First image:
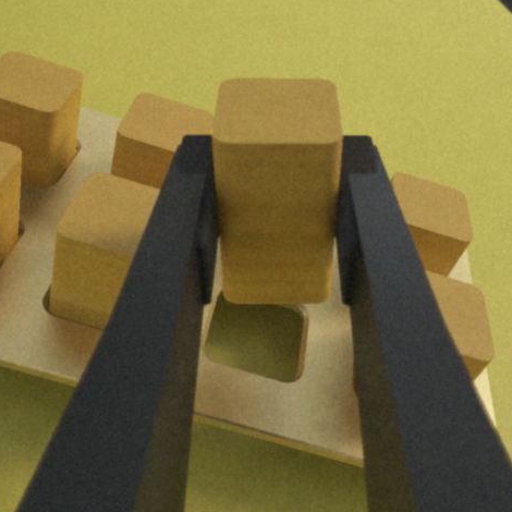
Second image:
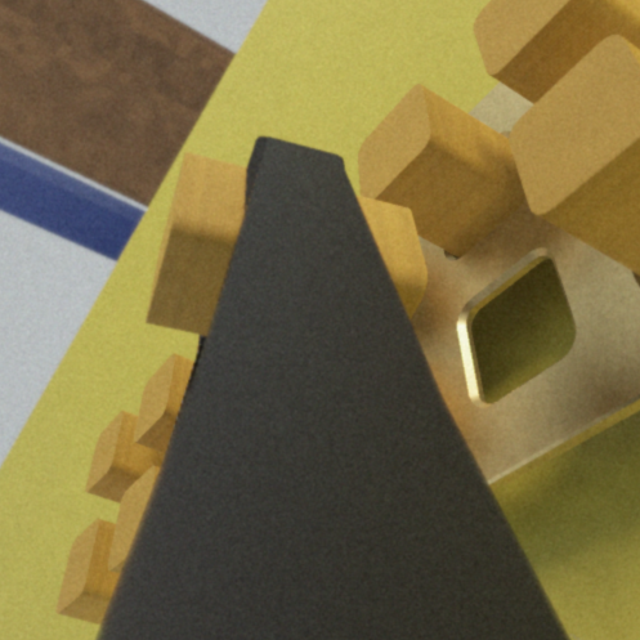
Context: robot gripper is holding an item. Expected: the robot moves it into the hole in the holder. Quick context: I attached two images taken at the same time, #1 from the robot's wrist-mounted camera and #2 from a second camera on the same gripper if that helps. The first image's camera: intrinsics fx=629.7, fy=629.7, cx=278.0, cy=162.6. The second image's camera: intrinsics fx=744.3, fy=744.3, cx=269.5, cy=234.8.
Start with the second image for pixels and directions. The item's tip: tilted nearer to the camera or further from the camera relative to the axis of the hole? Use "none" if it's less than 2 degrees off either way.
Nearer

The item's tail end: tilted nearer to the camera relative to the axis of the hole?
No

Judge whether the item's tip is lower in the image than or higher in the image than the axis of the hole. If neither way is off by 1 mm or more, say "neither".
Lower

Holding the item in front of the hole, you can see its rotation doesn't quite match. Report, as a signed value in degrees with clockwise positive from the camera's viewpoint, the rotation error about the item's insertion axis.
-7 degrees

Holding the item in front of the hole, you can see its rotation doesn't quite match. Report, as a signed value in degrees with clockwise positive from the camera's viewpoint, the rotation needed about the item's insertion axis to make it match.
+7 degrees

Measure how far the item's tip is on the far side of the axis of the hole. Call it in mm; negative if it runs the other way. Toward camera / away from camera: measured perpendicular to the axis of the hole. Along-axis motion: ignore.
-0.9

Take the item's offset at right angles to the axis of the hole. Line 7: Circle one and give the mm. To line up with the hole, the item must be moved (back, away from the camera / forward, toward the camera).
Back, away from the camera, 0.9 mm

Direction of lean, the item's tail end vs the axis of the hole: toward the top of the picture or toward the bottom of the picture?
Down

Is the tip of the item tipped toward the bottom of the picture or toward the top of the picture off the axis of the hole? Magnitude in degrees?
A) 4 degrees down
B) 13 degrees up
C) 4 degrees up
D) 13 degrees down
B
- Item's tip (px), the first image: (276, 264)
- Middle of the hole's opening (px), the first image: (257, 329)
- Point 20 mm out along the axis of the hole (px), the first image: (283, 269)
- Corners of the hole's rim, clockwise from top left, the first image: (221, 281), (306, 306), (297, 382), (201, 354)
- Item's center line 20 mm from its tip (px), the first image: (277, 183)
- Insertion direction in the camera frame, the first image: [-0.28, 0.76, 0.59]
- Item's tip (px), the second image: (392, 289)
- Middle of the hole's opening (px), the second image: (510, 326)
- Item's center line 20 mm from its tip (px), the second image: (267, 259)
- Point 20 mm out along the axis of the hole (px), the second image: (416, 278)
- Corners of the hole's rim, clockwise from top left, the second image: (459, 312), (544, 245), (575, 343), (476, 409)
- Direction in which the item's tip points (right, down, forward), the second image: [0.96, 0.23, 0.17]
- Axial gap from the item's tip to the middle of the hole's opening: 23.4 mm
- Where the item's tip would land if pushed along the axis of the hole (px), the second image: (505, 345)
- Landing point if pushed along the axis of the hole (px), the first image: (247, 336)
